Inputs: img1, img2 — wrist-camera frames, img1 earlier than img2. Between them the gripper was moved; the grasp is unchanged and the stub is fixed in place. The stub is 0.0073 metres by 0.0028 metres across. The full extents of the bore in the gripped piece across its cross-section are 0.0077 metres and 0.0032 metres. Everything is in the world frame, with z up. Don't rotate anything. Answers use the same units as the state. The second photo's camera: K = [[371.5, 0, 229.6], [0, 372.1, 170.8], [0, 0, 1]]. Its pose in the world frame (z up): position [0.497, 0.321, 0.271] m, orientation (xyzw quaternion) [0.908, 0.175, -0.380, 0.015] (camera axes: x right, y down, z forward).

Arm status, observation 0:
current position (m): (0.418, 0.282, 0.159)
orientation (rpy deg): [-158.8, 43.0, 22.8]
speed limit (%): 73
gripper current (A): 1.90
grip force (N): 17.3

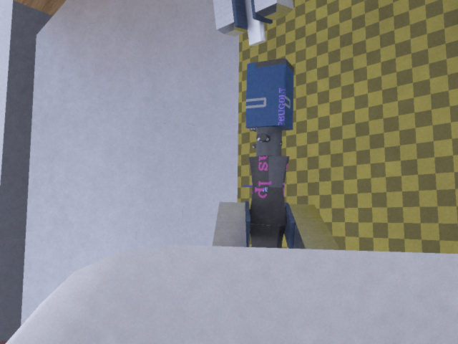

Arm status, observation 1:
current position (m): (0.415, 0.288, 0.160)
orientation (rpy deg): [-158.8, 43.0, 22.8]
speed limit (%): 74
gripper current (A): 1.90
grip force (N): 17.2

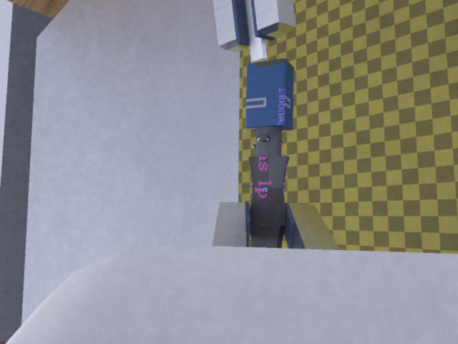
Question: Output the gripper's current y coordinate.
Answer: 0.288
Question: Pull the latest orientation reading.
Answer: [-158.8, 43.0, 22.8]
